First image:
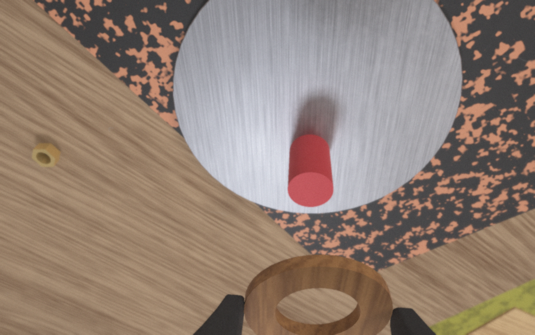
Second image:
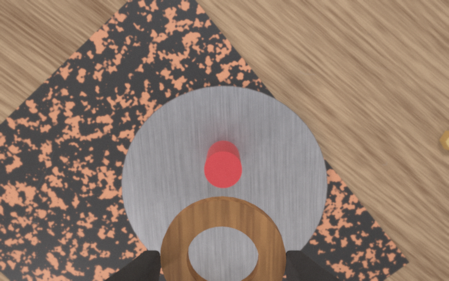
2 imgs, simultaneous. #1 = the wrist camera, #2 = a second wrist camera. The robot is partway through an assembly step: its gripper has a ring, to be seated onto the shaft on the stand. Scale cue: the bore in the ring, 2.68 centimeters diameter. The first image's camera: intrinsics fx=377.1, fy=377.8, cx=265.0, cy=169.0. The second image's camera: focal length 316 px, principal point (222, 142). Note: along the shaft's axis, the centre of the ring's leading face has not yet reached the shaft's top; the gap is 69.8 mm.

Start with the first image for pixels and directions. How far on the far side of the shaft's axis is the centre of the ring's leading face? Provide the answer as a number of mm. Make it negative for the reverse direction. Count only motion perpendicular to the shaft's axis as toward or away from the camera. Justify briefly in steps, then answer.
The first image: leading end at (316, 301), shaft at (310, 190)
The second image: leading end at (223, 253), shaft at (223, 170)
Let g be the gap along the axis, d the offset away from the first image's camera, and s the offset to the right in the first image
s ≈ 1.0 mm
In the first image it looks 35.9 mm out along the axis: 0.65 g + 0.76 d = 35.9
In the second image it looks 31.6 mm out along the axis: 0.28 g - 0.95 d + 0.11 s = 31.6
Solving: g = 69.9 mm, d = -12.5 mm
Final answer: -12.5

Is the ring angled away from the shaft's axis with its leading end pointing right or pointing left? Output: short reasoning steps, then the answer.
Leading end at (316, 301)
10 mm back along its center line: (318, 330)
If it were straight, that would be at (317, 330)
The difference has a component of 1.5 px right
At about 3.33 px/mm, that's 1.5 / 3.33 = 0.5 mm
Its tail end leans asin(0.5 / 10) = 3° that way, so its leading end points left
Final answer: Left

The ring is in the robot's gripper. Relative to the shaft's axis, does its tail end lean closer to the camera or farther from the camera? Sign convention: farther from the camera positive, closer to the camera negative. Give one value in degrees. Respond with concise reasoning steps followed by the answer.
If it were straight, the ring would be seen about 57° from end-on
It's seen about 56° from end-on
Its tail end leans 57 - 56 = 1° closer to the camera, so its leading end points farther from the camera
Final answer: -1
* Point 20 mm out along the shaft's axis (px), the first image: (311, 219)
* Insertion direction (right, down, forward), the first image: [0.08, -0.61, 0.79]
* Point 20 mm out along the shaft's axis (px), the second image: (222, 180)
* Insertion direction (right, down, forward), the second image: [0.01, -0.19, 0.98]
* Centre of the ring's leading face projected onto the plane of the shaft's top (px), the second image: (223, 190)
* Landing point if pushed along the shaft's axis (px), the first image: (311, 169)
